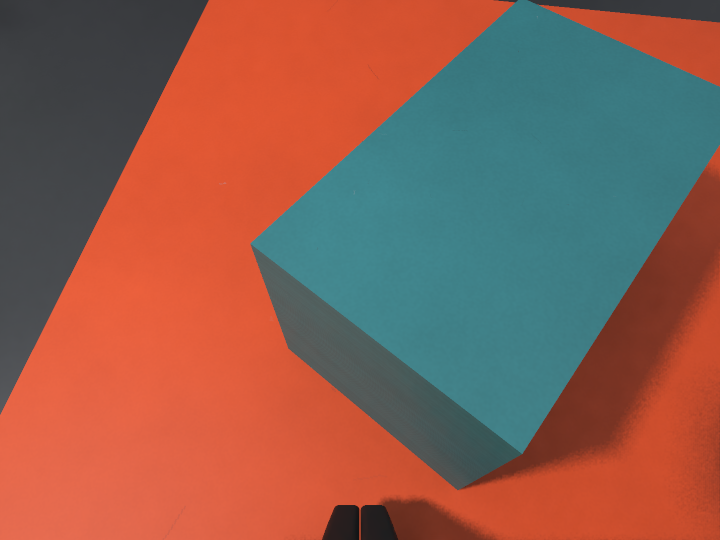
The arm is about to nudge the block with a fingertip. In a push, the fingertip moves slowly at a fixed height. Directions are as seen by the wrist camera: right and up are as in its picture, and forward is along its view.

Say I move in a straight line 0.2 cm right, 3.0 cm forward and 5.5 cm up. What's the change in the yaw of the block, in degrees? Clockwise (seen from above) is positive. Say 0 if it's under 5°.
22
